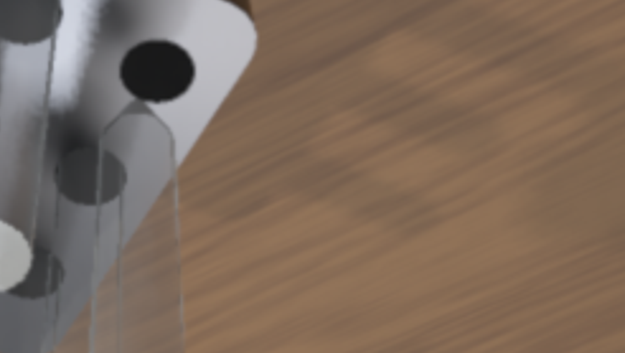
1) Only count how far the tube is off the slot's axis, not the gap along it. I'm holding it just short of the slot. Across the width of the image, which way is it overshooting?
To the left.
